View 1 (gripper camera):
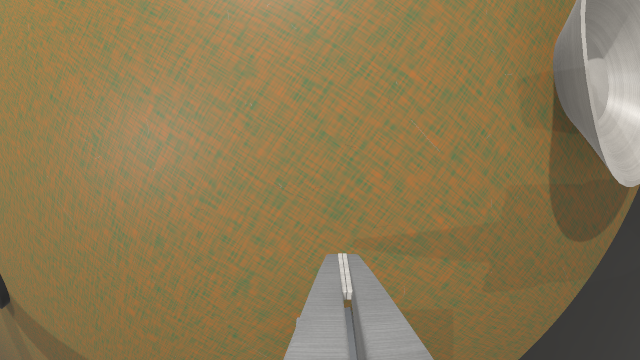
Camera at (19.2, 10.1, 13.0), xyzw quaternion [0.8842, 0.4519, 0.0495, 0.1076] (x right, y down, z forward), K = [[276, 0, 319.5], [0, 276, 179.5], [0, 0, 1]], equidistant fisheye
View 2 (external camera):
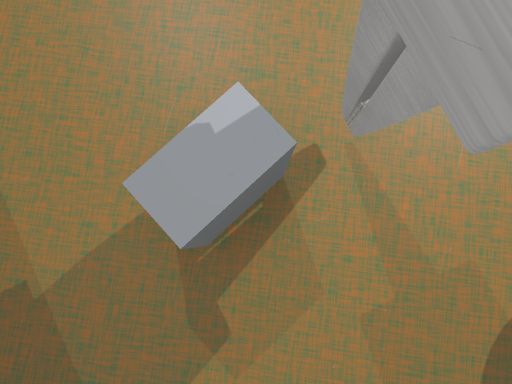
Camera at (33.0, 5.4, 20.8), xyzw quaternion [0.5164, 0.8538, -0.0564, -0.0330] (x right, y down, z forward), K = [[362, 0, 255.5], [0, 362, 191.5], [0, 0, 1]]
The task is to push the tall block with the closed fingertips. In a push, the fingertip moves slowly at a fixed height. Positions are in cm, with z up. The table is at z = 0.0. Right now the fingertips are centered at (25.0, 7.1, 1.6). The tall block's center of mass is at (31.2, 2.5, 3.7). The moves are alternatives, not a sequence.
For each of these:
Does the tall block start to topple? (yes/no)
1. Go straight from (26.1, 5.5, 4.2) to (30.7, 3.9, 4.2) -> no
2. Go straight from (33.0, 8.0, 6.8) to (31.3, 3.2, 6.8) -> yes
